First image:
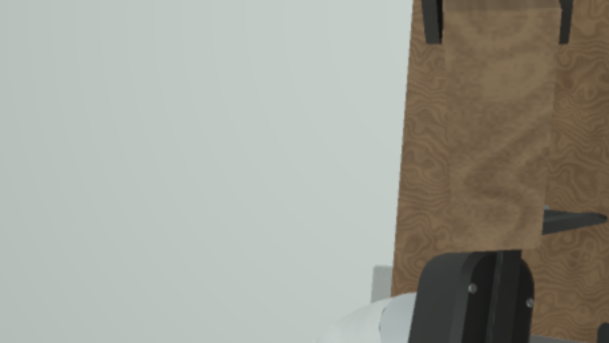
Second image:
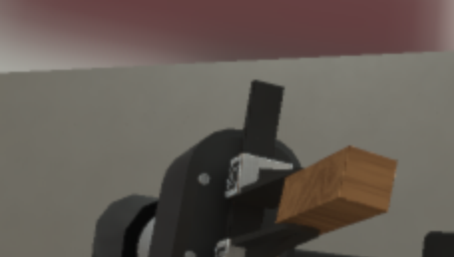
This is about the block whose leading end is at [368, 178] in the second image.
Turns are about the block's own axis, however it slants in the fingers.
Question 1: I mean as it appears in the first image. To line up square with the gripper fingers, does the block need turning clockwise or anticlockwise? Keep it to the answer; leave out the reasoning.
clockwise
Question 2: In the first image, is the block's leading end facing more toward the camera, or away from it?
away
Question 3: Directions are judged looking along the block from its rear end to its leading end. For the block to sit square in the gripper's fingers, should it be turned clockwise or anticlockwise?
clockwise
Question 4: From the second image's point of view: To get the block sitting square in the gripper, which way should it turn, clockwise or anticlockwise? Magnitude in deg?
anticlockwise, 4 degrees
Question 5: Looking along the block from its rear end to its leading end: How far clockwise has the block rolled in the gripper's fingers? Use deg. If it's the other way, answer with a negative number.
-4
